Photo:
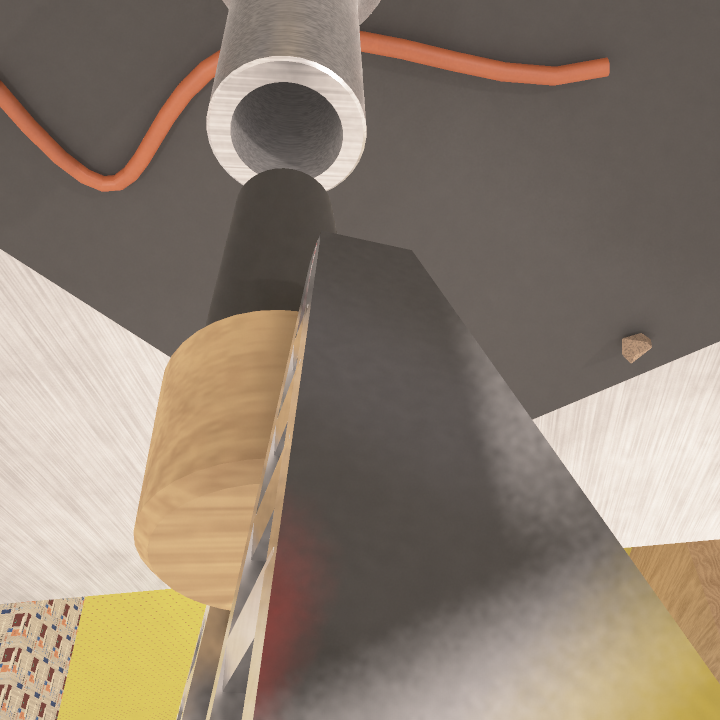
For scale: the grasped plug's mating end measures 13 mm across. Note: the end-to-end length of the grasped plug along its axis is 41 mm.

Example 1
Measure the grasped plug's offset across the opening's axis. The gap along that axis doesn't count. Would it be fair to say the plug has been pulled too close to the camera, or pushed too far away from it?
pulled
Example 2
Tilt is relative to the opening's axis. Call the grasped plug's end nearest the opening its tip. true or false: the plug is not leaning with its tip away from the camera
false
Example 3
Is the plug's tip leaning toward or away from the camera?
It's leaning away from the camera.
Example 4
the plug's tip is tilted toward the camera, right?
no
